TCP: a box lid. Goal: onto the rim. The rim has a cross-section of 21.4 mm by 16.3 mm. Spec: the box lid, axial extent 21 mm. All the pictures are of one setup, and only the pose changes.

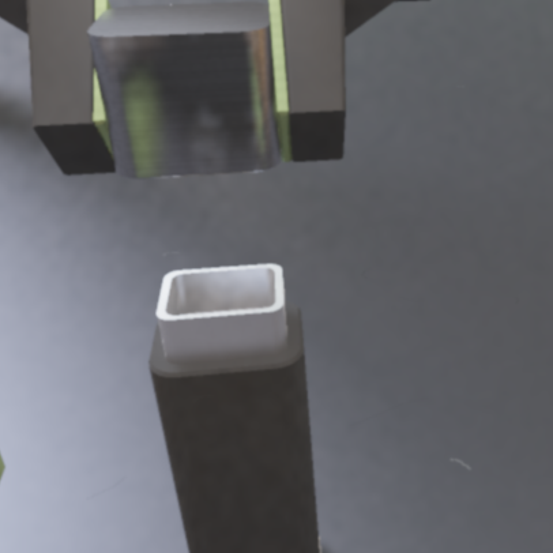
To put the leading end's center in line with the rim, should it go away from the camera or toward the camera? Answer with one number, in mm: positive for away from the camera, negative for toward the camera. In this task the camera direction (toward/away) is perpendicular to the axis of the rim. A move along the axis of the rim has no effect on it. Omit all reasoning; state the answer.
0.0

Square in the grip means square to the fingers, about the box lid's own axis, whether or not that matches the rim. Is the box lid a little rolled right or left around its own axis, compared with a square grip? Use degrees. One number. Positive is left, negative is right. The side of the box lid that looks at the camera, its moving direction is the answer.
0

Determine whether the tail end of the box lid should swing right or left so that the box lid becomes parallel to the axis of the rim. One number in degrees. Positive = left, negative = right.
0

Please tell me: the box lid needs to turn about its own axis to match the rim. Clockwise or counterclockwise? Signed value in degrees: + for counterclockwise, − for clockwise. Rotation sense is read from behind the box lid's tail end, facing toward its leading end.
0

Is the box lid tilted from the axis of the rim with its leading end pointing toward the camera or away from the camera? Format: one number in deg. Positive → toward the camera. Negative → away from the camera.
0

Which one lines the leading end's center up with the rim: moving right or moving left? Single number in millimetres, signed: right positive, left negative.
0.0
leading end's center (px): x=202, y=151
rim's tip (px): x=222, y=290
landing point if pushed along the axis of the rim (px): x=222, y=290
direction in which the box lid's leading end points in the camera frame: [0.00, 0.85, 0.53]

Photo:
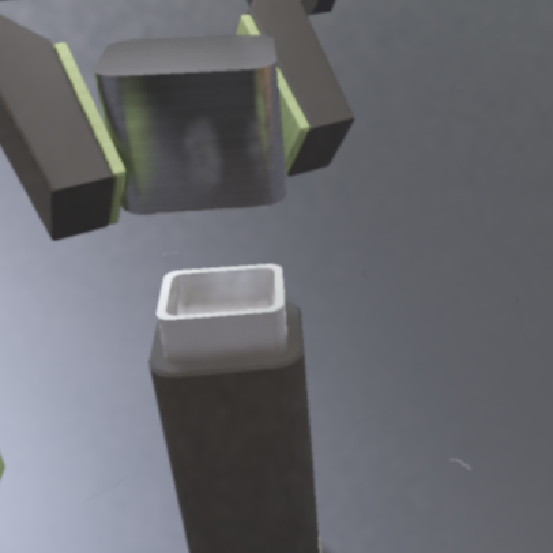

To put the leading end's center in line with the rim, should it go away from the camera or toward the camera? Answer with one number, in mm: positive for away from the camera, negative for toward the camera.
3.4

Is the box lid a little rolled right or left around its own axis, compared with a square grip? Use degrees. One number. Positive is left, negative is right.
27

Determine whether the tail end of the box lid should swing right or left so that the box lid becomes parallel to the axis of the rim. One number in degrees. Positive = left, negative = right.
0

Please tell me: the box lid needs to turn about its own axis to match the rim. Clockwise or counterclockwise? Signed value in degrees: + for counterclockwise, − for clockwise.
-1

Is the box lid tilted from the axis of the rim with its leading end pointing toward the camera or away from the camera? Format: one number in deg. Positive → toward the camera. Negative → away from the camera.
0

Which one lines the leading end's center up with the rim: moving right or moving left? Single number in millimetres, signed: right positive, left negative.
0.0
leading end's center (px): x=207, y=184
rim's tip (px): x=222, y=290
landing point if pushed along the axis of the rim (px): x=223, y=300
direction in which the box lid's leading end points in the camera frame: [0.00, 0.85, 0.53]
